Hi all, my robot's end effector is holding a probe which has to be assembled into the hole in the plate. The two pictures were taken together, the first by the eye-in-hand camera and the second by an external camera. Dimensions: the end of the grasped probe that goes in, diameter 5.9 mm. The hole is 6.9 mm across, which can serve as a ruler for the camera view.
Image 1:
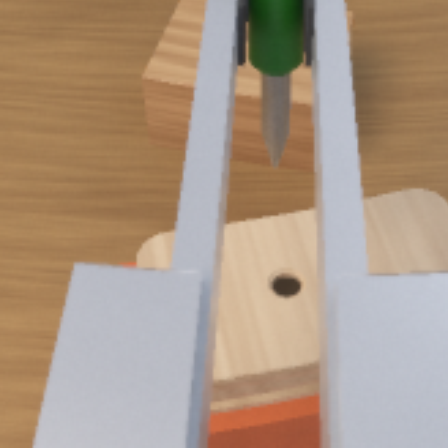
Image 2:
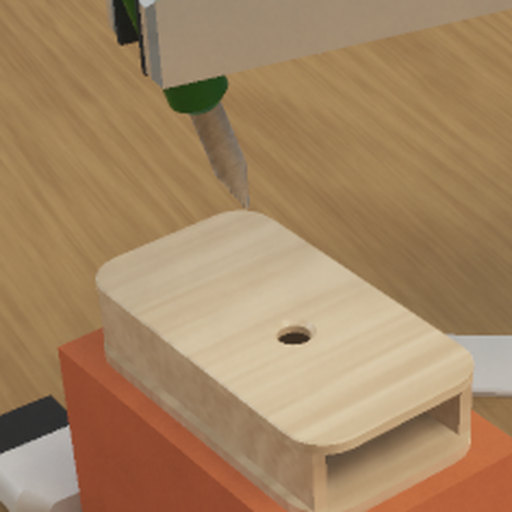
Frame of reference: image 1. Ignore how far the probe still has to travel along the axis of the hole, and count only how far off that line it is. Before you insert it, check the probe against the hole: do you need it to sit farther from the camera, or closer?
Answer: Closer

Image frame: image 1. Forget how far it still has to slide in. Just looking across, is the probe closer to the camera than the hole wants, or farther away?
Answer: farther away

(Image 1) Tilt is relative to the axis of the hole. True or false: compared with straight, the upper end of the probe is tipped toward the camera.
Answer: False

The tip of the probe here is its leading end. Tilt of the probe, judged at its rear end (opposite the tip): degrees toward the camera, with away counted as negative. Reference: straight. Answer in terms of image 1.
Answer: -18°

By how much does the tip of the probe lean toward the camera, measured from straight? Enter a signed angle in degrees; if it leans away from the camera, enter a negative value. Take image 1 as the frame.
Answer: 18°

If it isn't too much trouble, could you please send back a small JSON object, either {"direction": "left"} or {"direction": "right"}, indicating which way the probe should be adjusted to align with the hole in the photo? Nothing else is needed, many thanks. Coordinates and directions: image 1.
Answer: {"direction": "right"}

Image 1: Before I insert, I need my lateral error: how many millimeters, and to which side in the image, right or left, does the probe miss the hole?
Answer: 3.6 mm, left

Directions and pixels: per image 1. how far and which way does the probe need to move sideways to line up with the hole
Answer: 3.6 mm right
